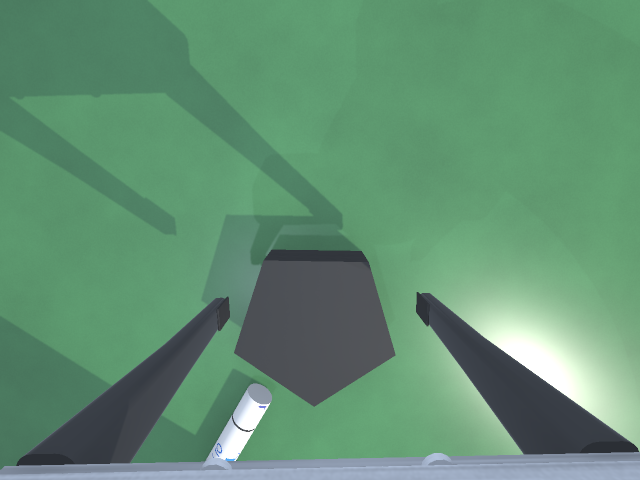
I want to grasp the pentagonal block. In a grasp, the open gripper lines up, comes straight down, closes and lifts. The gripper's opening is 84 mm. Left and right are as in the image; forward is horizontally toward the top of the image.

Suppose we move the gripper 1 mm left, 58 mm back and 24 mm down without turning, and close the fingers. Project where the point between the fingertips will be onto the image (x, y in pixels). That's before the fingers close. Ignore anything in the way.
(320, 388)

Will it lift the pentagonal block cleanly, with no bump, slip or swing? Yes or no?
No

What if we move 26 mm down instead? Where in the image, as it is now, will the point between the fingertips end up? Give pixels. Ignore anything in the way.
(322, 286)

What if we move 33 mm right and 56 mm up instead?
(442, 378)

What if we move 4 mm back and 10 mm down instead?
(322, 303)

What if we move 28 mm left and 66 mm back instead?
(264, 434)

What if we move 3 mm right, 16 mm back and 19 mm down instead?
(328, 321)

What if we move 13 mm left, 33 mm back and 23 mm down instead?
(298, 346)

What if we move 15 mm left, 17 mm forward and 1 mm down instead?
(289, 267)
